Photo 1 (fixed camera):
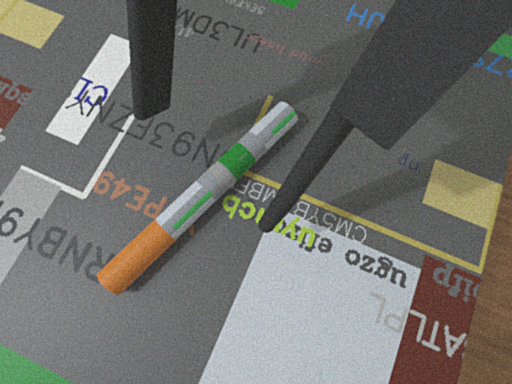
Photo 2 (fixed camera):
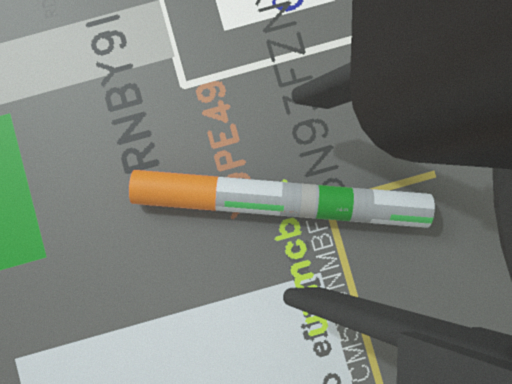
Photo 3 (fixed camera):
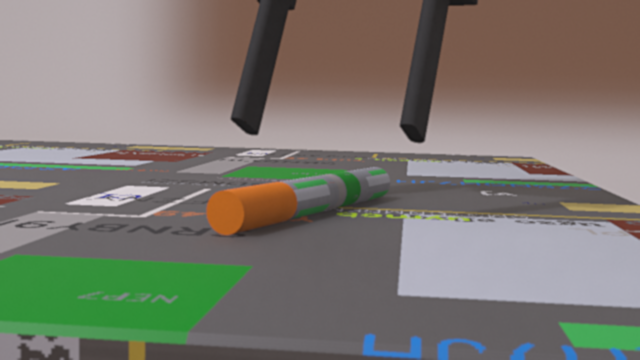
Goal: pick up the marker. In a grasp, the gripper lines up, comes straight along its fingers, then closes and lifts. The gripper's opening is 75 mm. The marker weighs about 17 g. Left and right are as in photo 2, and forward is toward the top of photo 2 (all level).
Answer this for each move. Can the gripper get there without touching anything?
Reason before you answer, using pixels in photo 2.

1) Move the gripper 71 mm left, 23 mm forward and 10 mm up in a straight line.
Path of the gripper's tip: (308, 196) to (132, 136)
Height above the table: 36 mm to 46 mm
Nothing is in the way.
Answer: Yes.
